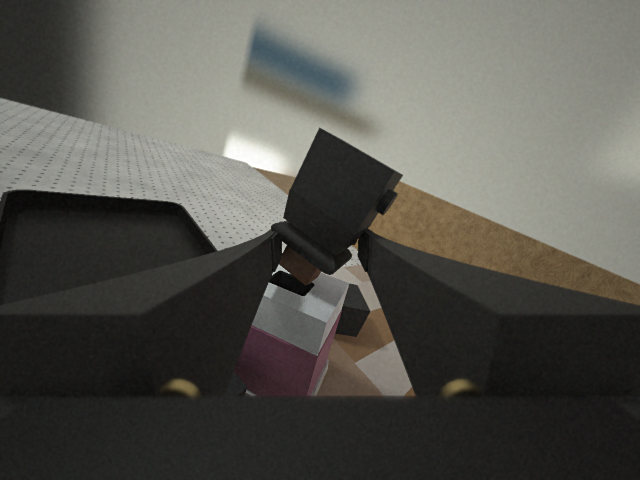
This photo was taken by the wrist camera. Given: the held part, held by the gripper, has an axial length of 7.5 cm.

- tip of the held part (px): [297, 270]
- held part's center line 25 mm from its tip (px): [316, 237]
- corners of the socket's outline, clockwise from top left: [267, 280], [280, 271], [313, 284], [303, 295]
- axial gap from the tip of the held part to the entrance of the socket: 5.0 mm
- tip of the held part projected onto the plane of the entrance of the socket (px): [296, 278]
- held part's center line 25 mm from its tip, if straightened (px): [306, 231]

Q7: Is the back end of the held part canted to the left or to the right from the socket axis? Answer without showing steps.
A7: right

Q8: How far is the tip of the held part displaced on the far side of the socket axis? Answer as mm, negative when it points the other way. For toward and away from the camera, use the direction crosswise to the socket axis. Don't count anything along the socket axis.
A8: 6.3

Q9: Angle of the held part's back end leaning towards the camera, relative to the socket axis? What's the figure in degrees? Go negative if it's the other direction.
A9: 6

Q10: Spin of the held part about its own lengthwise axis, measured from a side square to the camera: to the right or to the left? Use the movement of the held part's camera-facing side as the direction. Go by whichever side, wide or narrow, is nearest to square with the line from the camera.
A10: left

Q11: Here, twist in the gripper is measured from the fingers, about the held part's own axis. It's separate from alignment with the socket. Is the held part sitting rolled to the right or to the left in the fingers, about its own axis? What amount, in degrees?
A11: 28° left
